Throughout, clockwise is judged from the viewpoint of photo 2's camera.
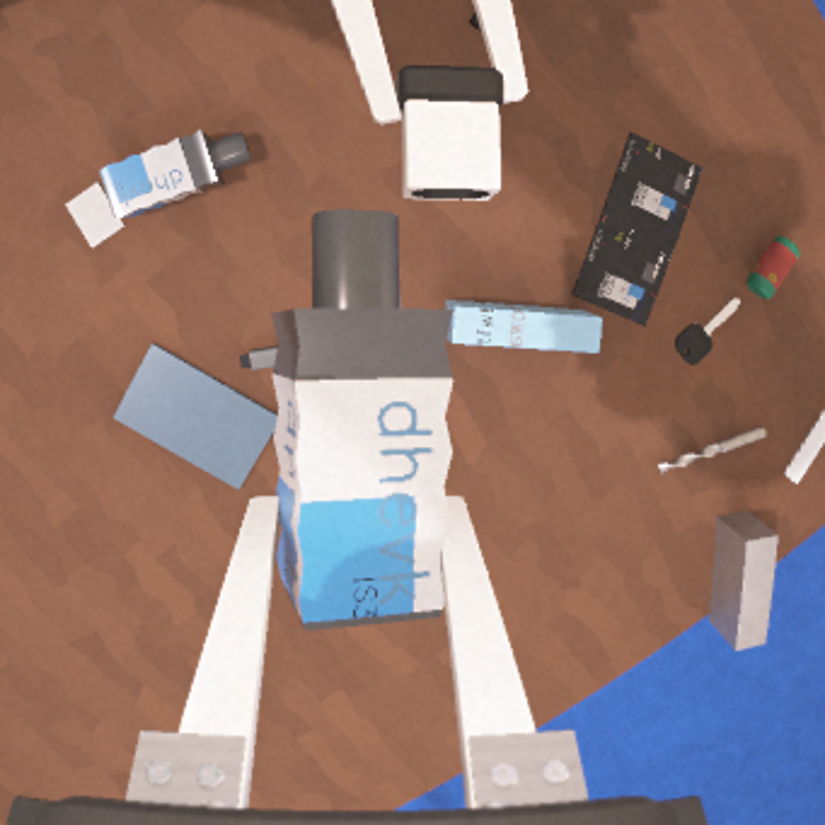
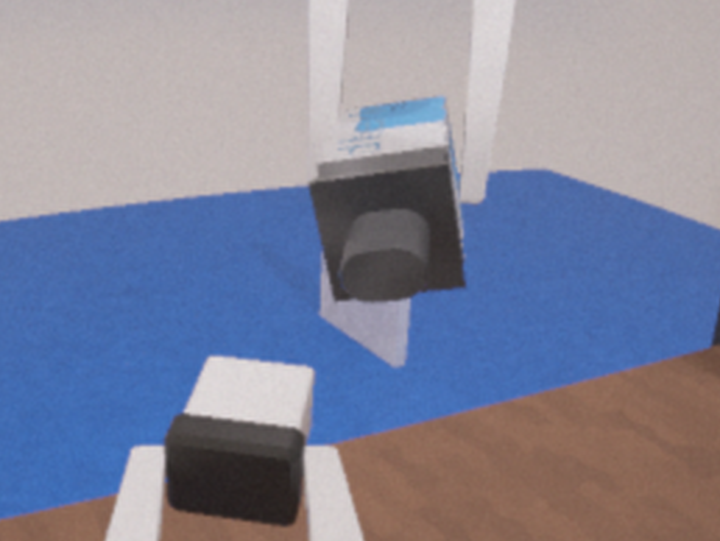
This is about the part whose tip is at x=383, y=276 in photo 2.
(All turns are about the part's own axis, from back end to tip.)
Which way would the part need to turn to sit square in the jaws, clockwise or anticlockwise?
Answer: clockwise
